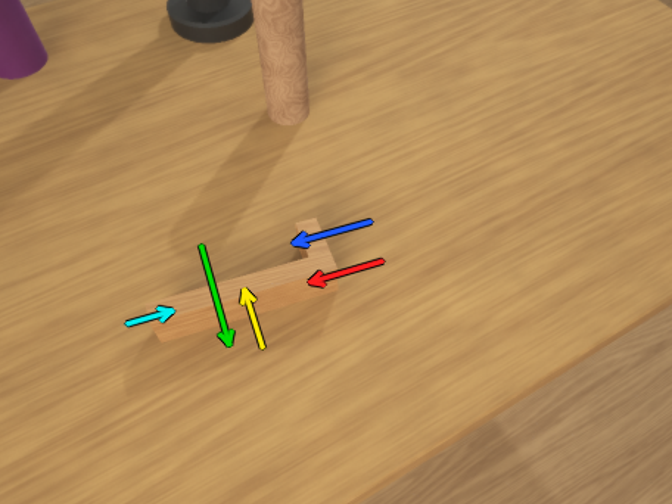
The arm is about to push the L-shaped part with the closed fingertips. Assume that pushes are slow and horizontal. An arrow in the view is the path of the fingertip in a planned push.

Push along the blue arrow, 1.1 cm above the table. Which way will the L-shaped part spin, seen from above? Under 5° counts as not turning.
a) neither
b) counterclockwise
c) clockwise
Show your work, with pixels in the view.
The push goes from (370, 221) to (294, 242).
In the view, it goes mostly left.
The center of mass is at (260, 286).
The push's line passes above the center of mass.
Pushing left, above the center of mass, turns it counterclockwise.
Answer: b
